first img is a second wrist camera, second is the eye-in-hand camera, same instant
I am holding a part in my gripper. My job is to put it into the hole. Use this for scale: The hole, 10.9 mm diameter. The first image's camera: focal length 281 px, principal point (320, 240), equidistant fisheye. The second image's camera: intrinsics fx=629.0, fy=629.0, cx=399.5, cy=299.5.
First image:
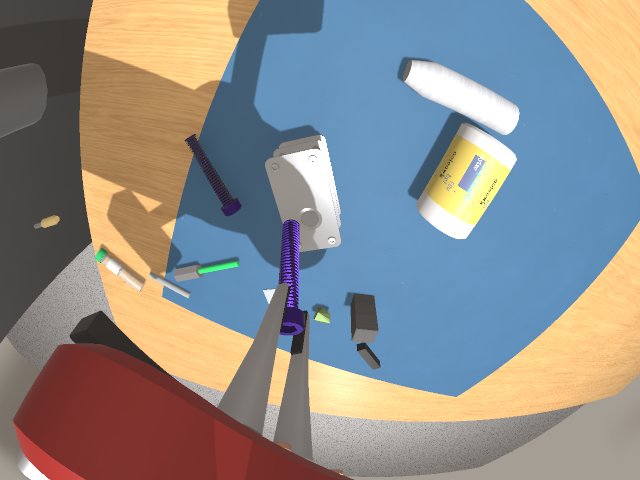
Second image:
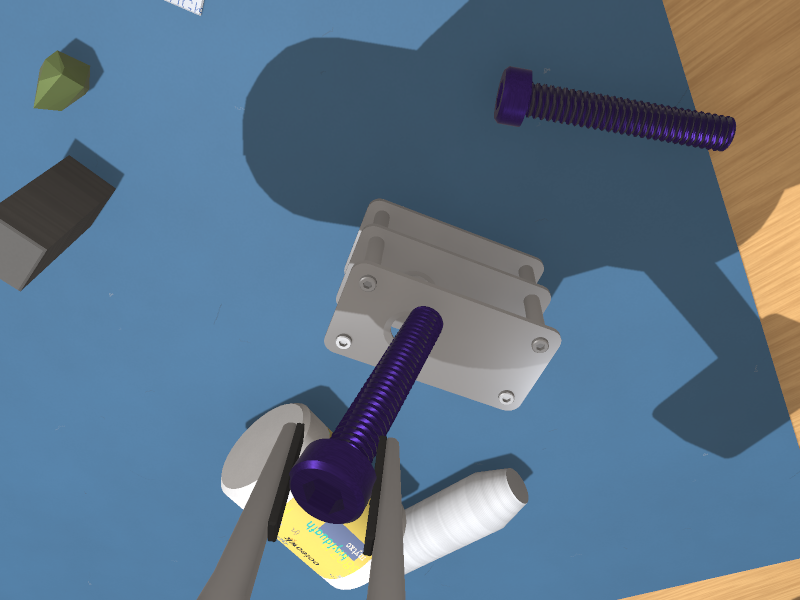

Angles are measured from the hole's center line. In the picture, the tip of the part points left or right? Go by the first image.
left

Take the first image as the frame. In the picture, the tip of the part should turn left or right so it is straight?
right

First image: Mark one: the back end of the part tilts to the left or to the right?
right

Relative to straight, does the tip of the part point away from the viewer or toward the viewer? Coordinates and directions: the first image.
toward

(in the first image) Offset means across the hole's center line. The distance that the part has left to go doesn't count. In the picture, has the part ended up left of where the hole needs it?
Yes

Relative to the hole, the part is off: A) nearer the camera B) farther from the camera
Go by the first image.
B

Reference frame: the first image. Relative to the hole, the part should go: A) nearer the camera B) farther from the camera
A
